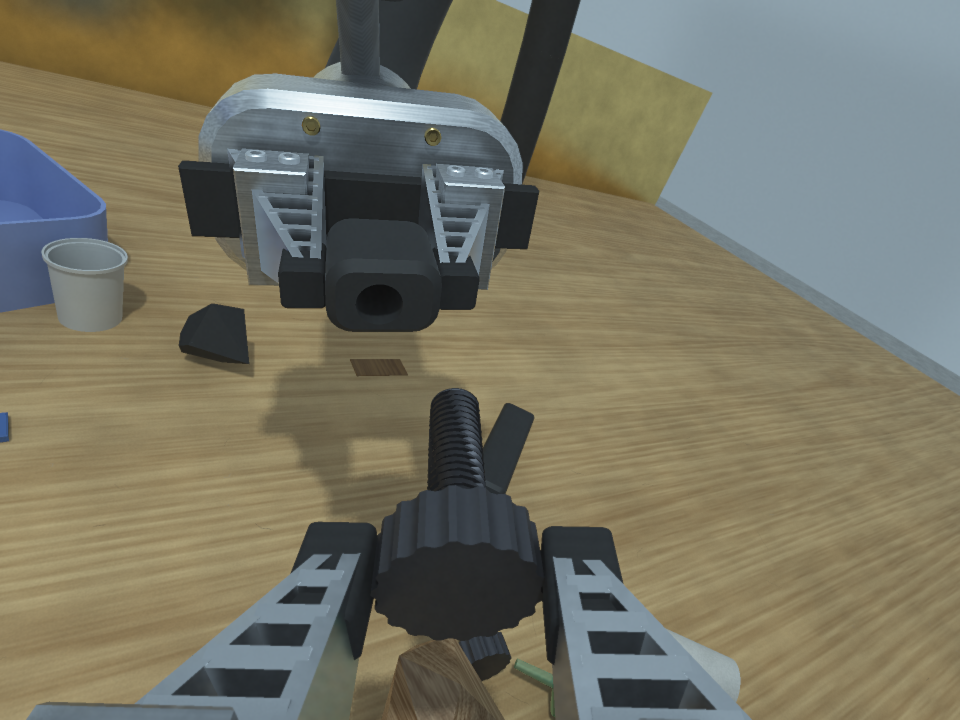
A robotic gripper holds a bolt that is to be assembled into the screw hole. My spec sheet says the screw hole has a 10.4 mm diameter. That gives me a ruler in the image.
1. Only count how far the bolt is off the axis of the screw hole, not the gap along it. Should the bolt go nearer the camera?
Yes
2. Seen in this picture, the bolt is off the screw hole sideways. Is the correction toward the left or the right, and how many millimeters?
Toward the left, 11.5 mm
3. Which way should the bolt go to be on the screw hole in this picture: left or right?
left
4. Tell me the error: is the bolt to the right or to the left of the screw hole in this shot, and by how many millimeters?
To the right, 11.5 millimeters
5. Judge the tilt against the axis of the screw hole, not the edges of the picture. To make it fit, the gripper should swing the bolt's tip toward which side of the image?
Left
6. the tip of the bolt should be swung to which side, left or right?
left
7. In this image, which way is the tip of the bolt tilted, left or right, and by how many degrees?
Right, 8 degrees
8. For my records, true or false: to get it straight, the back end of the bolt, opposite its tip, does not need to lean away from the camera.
False
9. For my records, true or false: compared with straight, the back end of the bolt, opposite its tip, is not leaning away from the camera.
True
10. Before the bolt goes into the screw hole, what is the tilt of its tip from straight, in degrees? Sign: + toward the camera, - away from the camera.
-4°
